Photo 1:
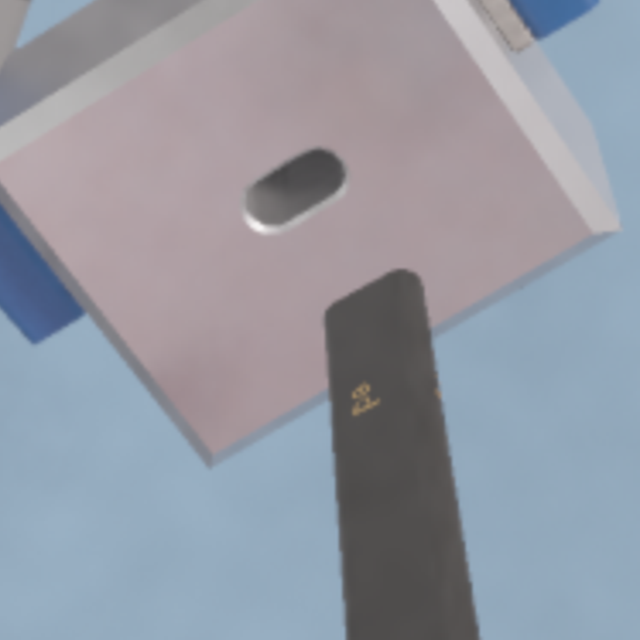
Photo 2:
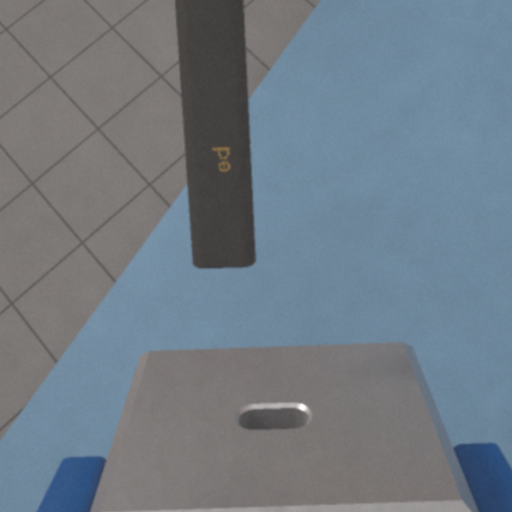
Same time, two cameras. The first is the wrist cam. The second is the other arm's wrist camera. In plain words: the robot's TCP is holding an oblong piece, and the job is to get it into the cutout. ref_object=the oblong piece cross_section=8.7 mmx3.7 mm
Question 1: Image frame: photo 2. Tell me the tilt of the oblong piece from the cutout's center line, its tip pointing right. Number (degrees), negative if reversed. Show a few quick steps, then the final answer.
Tip at (224, 264)
30 mm back along its center line: (211, 40)
If it were straight, that would be at (211, 41)
The difference has a component of 0.6 px left
At about 7.97 px/mm, that's 0.6 / 7.97 = 0.1 mm
Its back end leans asin(0.1 / 30) = 0° that way
So: 0

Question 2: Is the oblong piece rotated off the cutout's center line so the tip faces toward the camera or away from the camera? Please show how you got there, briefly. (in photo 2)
If it were straight, the oblong piece would be seen about 66° from end-on
It's seen about 71° from end-on
Its back end leans 71 - 66 = 5° away from the camera, so its tip points toward the camera
So: Toward

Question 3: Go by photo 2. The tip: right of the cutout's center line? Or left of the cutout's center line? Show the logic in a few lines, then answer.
Tip at (224, 264), cutout at (273, 416)
Gap along the axis ≈ 21.8 mm
Pushed straight in, it lands at (232, 401)
Its miss has a component of 40.3 px left
Scale that way ≈ 6.99 px/mm
Offset = 40.3 / 6.99 = 5.8 mm
So: Left

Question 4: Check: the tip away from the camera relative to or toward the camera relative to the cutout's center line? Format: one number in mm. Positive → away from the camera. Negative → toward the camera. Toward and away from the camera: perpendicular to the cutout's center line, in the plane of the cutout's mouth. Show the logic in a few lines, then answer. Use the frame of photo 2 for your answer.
Photo 2: tip at (224, 264), cutout at (273, 416)
Photo 1: tip at (373, 301), cutout at (294, 190)
Let g be the gap along the axis, d the offset away from photo 2's camera, and s the offset to the right in photo 2
s ≈ -5.8 mm
In photo 2 it looks 19.8 mm out along the axis: 0.81 g + 0.59 d + 0.02 s = 19.8
In photo 1 it looks 6.9 mm across the axis (right is positive): 0.65 d - 0.76 s = 6.9
Solving: g = 21.8 mm, d = 3.8 mm
So: 3.8
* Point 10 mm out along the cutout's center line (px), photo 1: (291, 239)
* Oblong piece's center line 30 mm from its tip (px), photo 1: (401, 544)
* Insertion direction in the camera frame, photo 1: [-0.01, -0.30, 0.95]
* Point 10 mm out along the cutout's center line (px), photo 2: (271, 353)
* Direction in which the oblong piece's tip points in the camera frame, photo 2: [0.04, 0.98, 0.21]
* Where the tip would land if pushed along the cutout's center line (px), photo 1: (371, 188)

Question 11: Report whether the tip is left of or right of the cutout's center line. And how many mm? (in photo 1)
Right, 6.9 mm

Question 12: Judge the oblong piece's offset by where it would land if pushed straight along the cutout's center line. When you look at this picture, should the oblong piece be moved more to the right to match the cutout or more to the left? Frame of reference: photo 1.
left
